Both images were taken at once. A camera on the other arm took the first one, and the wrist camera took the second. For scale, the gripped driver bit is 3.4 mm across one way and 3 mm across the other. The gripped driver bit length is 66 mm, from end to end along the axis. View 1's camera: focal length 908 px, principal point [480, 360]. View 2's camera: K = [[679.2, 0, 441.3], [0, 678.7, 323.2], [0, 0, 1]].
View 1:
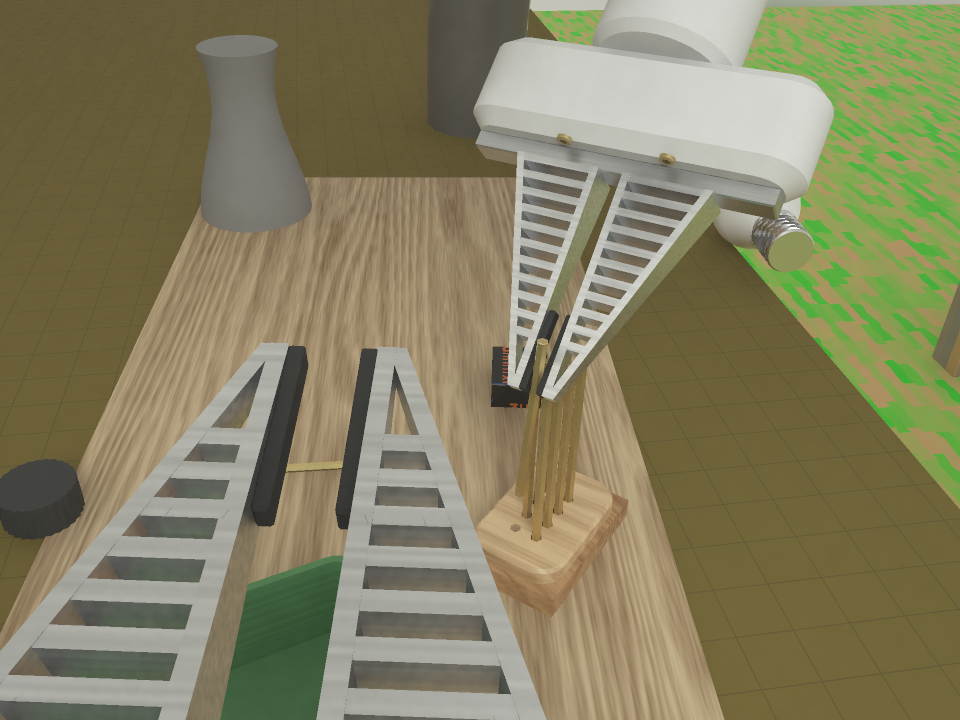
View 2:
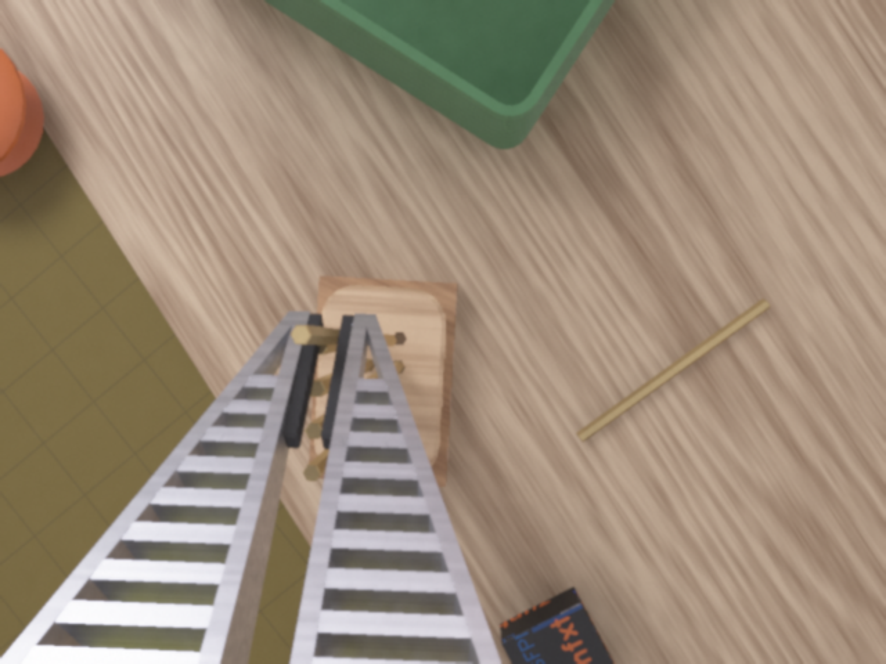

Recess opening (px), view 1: [515, 527]
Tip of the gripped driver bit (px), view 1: [519, 494]
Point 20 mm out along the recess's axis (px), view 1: [518, 484]
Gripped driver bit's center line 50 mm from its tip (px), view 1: [536, 382]
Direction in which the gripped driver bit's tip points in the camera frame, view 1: [-0.08, 0.77, 0.63]
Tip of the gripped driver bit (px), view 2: [390, 340]
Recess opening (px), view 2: [399, 338]
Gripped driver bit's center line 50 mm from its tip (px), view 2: [331, 336]
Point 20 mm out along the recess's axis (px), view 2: [390, 341]
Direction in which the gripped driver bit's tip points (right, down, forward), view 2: [0.13, 0.04, 0.99]
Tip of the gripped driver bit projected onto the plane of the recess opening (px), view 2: [397, 338]
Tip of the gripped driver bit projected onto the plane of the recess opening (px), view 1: [516, 528]
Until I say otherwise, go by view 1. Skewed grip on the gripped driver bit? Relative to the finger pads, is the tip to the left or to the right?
Left
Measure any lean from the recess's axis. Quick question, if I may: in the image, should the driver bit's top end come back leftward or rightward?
It should come back 3° leftward.
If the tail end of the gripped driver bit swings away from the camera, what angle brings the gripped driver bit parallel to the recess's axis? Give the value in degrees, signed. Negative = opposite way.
5
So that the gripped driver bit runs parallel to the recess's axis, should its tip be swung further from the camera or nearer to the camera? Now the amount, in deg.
Nearer, 5°
